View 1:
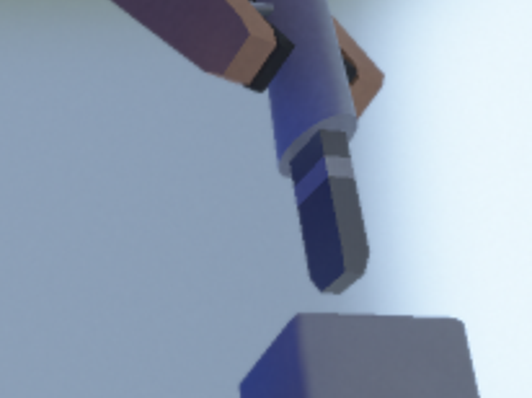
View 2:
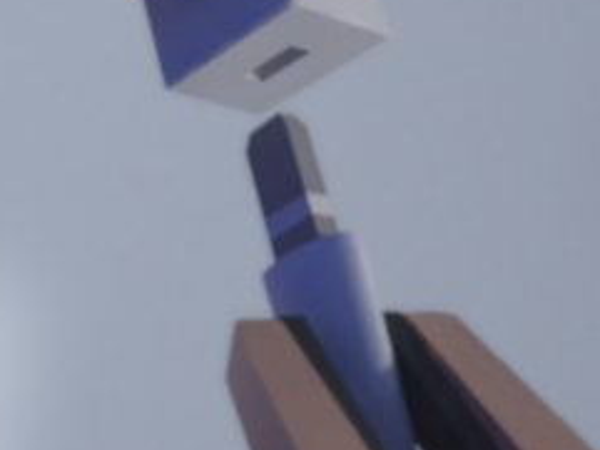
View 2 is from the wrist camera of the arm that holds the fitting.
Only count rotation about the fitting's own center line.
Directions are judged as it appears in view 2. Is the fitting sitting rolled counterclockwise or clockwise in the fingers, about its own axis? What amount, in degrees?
clockwise, 21 deg
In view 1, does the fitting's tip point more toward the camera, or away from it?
toward
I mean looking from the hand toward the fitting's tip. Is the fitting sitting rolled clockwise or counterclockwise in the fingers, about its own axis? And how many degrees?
clockwise, 21 deg
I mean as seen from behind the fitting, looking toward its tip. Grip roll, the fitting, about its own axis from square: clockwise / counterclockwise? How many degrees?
clockwise, 21 deg
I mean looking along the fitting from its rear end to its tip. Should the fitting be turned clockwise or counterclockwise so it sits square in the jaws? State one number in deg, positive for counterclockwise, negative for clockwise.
21
